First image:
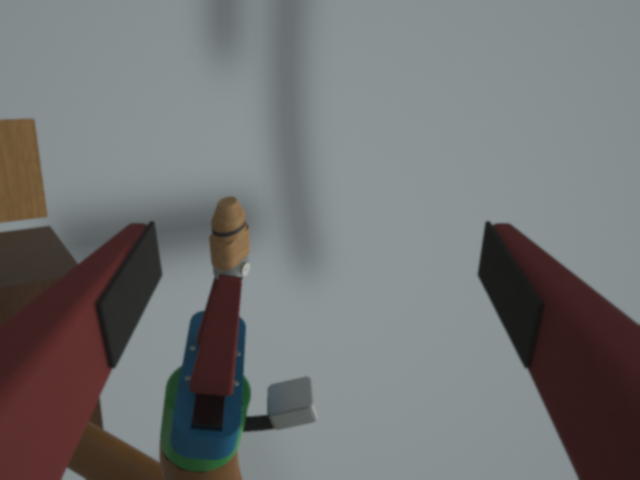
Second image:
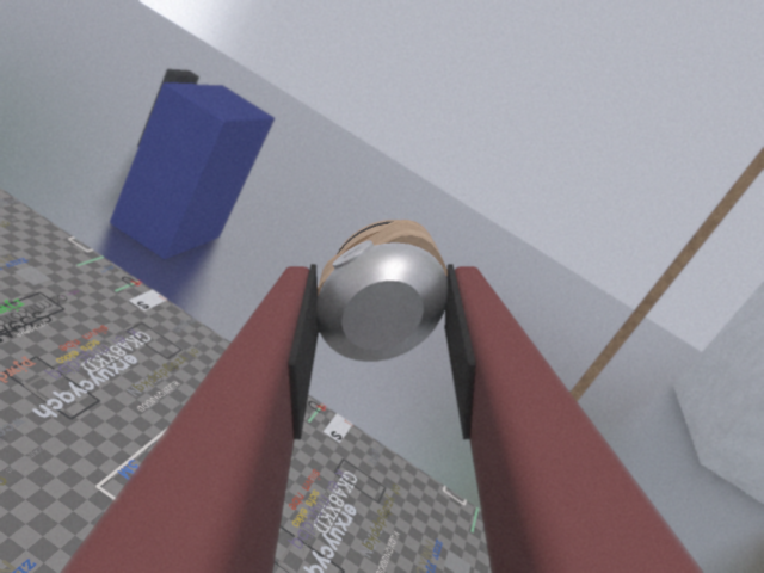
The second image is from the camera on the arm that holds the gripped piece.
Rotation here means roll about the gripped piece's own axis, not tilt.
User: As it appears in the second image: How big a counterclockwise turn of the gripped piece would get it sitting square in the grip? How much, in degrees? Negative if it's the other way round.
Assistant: -31
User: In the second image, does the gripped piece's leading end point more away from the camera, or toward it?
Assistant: Away
